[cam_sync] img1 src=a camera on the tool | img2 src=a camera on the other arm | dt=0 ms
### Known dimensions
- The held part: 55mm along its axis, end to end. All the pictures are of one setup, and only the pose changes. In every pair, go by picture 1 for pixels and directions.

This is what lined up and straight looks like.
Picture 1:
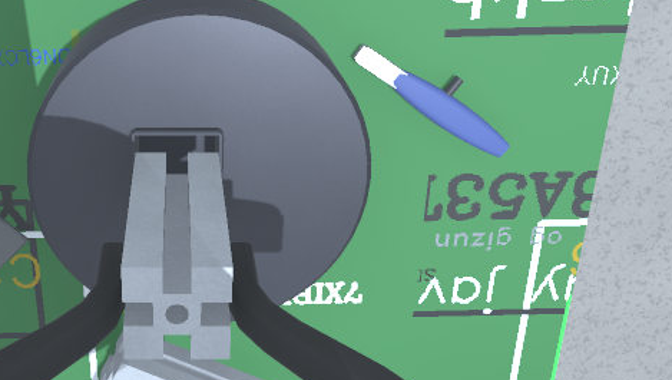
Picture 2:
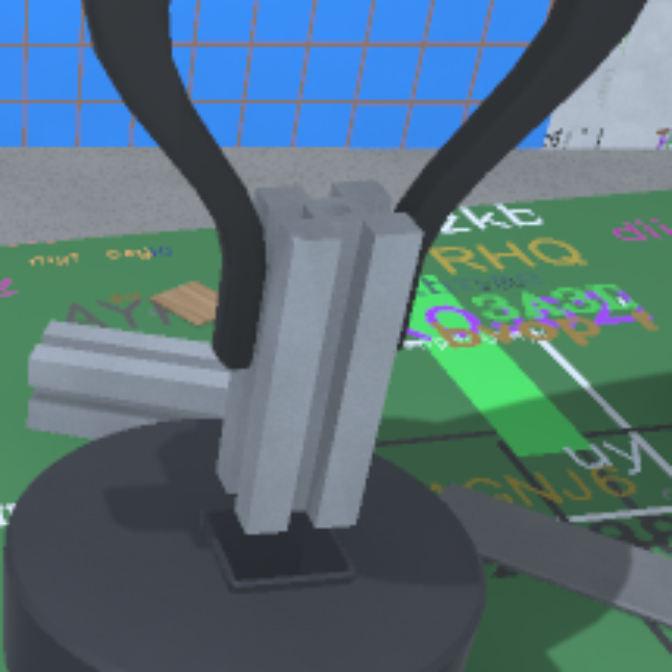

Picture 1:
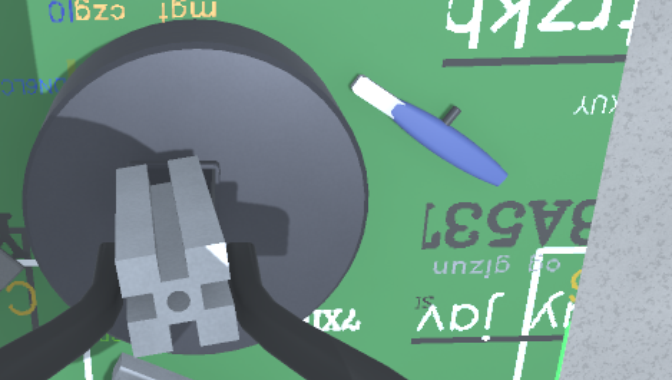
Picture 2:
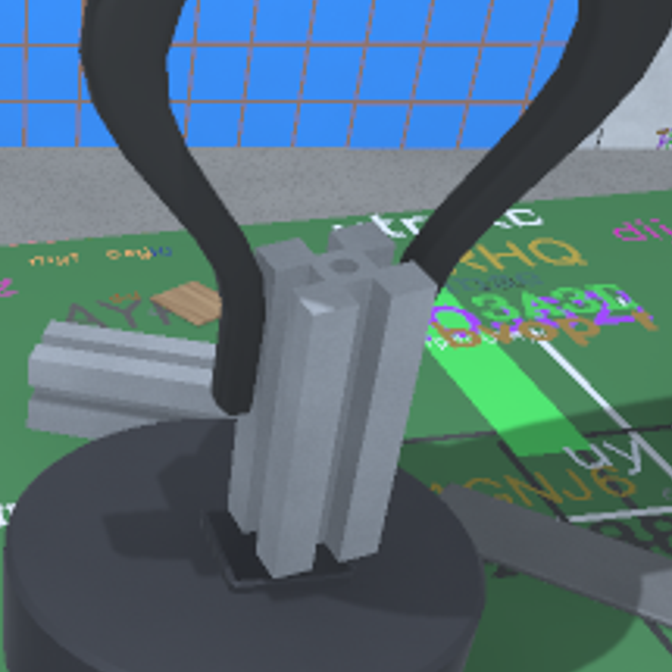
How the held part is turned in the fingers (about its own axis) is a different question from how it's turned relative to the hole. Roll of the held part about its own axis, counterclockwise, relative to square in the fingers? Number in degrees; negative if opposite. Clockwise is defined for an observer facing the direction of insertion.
8.9
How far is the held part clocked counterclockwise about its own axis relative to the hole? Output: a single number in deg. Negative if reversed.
8.7
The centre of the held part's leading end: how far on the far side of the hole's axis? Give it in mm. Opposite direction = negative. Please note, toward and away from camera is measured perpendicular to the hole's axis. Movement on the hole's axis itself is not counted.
-4.3
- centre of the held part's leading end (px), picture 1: (163, 200)
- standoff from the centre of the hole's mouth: 5.5 mm

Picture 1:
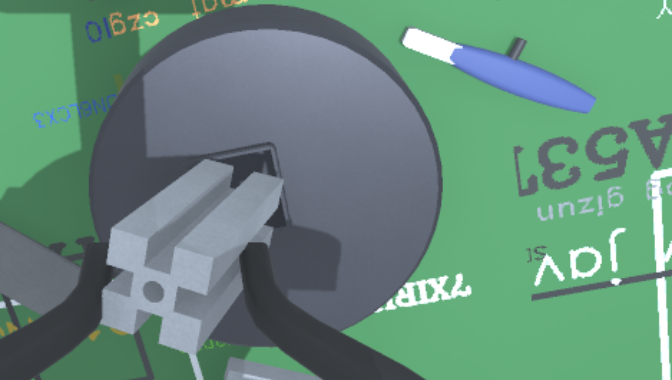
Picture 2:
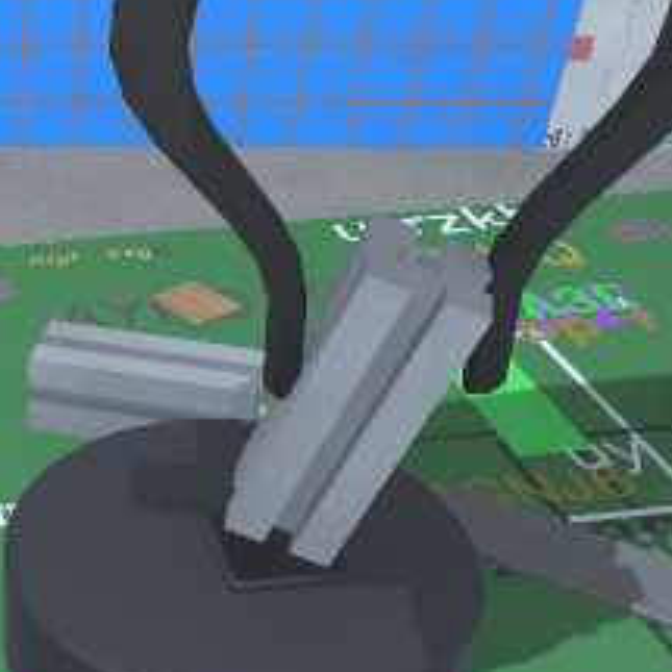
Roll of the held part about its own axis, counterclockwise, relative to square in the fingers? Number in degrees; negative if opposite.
-9.5
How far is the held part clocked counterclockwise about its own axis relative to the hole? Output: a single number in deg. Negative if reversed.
-21.7
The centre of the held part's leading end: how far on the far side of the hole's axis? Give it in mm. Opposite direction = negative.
0.2
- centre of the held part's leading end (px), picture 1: (236, 206)
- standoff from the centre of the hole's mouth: 6.3 mm

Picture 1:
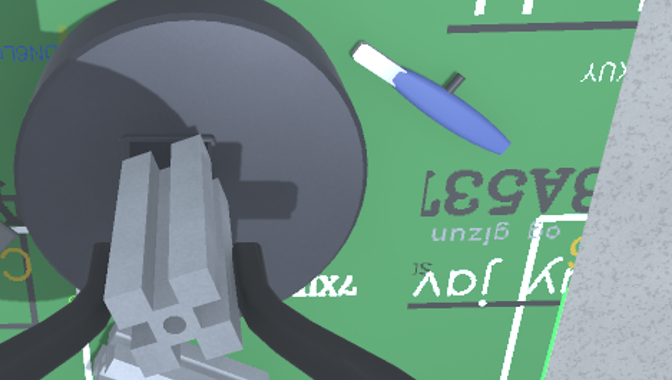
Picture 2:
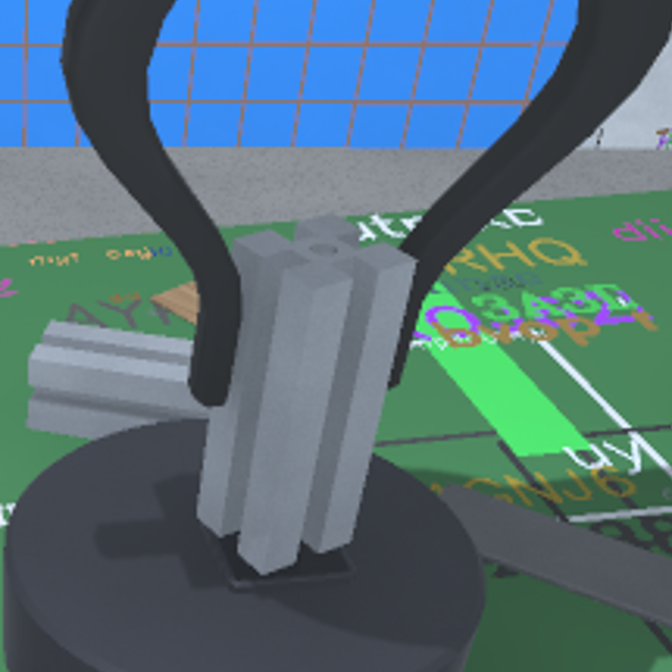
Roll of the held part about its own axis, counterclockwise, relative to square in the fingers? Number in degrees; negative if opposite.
21.0
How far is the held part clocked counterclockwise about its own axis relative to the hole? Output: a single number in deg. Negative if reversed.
21.0
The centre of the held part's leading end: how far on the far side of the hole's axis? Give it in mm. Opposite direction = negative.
-2.1
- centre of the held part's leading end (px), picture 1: (176, 181)
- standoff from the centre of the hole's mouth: 4.5 mm
